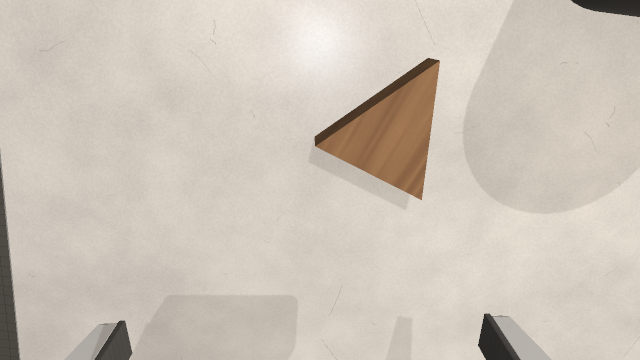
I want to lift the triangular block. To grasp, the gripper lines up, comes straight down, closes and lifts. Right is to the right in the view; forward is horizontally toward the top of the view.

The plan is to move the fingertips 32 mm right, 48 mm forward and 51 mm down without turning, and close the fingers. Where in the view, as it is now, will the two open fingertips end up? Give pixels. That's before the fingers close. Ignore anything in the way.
(250, 134) and (524, 134)

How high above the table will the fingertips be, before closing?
10 mm

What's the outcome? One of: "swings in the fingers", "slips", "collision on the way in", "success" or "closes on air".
success

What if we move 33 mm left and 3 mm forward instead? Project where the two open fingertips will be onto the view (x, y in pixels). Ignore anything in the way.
(12, 331) and (372, 324)

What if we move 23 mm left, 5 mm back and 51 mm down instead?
(128, 257) and (376, 254)

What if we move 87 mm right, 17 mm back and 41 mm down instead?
(389, 289) and (633, 285)

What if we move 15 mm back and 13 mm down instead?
(153, 343) and (458, 336)
